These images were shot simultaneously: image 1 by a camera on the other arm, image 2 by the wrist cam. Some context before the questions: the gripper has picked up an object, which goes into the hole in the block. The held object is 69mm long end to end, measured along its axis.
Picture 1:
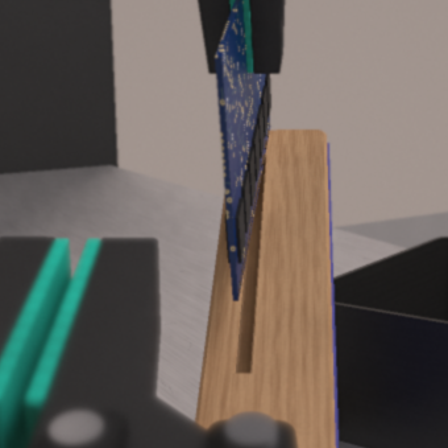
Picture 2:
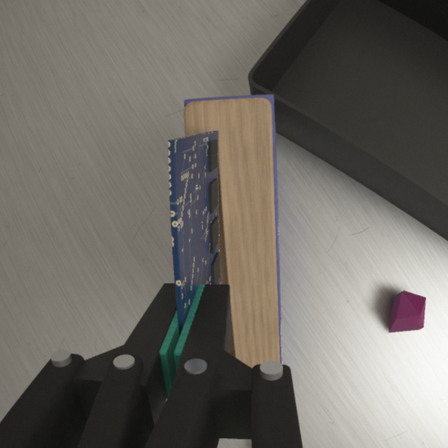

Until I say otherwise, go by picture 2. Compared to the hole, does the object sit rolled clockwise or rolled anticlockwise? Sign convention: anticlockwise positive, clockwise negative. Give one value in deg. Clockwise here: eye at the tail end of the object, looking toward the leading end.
-3

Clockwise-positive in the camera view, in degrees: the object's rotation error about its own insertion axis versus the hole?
3°

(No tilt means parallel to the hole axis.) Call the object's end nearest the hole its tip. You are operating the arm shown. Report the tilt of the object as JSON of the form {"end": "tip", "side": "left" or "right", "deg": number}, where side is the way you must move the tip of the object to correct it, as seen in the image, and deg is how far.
{"end": "tip", "side": "left", "deg": 2}

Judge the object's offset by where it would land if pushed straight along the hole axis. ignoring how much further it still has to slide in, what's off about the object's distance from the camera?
it's too close

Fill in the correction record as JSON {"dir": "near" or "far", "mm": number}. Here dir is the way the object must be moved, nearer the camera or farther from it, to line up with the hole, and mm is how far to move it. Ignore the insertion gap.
{"dir": "far", "mm": 8}

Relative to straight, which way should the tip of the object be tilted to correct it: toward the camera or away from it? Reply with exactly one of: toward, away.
toward

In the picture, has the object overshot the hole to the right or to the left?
It has overshot to the left.

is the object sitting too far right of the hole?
no
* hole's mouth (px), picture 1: (252, 248)
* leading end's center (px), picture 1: (254, 201)
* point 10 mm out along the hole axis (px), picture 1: (250, 222)
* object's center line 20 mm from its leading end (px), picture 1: (251, 143)
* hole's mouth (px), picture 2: (221, 264)
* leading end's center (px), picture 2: (218, 256)
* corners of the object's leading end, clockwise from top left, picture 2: (214, 137), (218, 137), (224, 356), (220, 356)
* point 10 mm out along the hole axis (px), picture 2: (218, 274)
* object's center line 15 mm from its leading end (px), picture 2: (212, 269)
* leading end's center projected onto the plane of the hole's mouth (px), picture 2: (221, 245)
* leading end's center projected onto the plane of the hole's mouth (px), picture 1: (256, 230)
